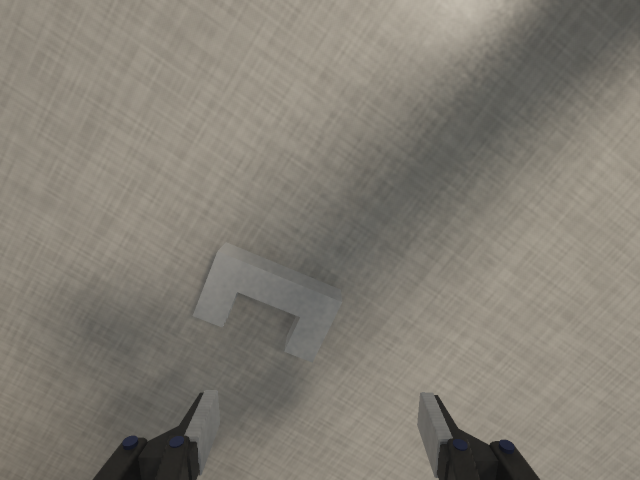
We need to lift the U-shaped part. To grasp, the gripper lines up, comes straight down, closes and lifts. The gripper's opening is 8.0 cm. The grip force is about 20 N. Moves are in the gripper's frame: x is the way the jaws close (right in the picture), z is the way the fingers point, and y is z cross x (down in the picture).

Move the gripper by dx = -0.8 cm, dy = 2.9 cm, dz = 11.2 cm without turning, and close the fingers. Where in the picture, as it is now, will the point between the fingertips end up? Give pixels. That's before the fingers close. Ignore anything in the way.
(308, 333)

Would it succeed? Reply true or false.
true

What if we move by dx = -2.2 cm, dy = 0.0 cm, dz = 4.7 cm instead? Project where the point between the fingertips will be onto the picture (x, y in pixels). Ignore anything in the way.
(277, 345)

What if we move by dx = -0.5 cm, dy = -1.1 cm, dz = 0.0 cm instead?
(306, 384)

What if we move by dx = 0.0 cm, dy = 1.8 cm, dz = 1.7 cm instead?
(318, 414)

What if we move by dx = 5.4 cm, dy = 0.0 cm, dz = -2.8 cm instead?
(480, 466)
